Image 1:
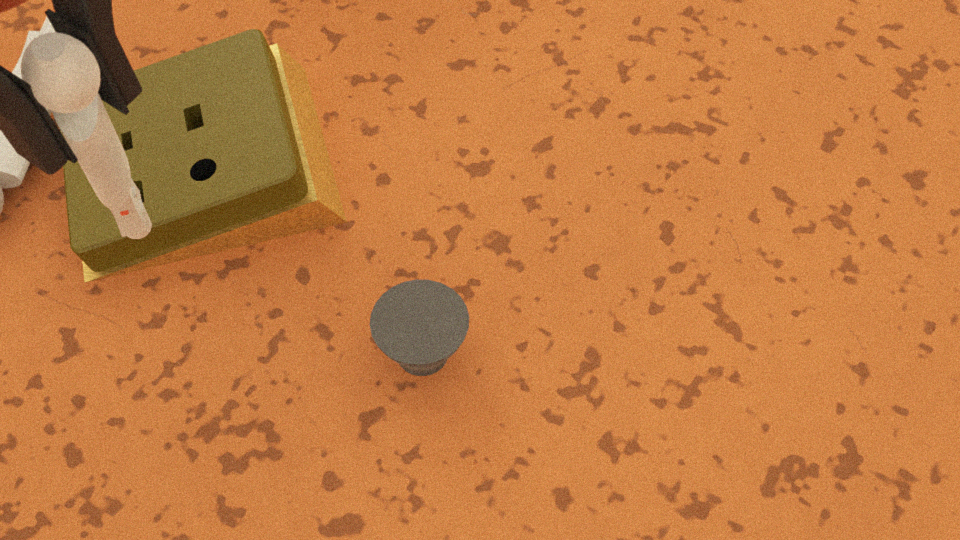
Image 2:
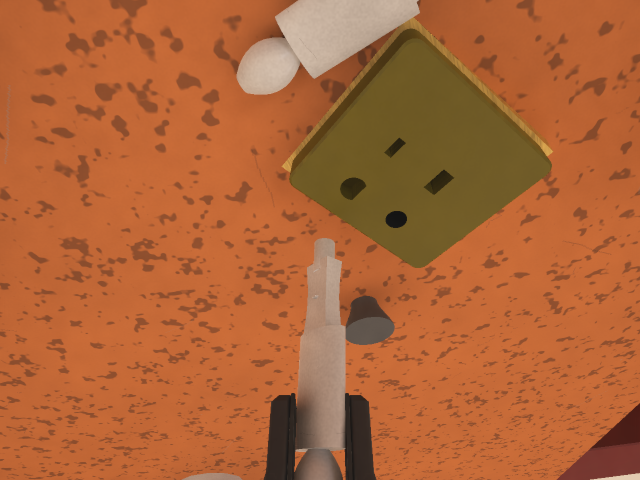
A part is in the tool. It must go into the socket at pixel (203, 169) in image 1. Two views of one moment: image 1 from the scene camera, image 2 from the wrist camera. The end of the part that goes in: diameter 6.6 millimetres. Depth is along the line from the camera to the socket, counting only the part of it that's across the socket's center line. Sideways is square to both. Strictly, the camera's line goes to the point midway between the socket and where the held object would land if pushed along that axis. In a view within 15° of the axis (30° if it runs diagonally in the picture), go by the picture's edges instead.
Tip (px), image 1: (137, 226)
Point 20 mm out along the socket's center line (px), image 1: (168, 119)
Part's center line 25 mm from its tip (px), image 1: (114, 181)
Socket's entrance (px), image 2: (396, 219)
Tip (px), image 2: (324, 243)
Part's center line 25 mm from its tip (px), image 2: (322, 316)
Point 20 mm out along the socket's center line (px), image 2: (401, 260)
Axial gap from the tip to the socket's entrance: 8.1 mm
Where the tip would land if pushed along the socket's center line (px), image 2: (325, 227)
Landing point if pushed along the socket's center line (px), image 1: (152, 244)

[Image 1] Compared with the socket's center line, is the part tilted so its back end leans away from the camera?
No

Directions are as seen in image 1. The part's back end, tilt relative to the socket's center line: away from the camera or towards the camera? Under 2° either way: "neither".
Towards

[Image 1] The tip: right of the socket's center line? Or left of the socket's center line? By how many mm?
20.8 mm left

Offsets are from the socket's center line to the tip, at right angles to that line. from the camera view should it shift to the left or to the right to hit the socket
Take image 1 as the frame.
to the right

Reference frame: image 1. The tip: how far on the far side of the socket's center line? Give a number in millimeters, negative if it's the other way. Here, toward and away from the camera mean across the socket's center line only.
-11.0

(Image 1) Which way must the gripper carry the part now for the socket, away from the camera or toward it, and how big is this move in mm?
Away from the camera, 11.0 mm.

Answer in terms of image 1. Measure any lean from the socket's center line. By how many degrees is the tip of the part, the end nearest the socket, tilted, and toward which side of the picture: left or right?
7° to the left
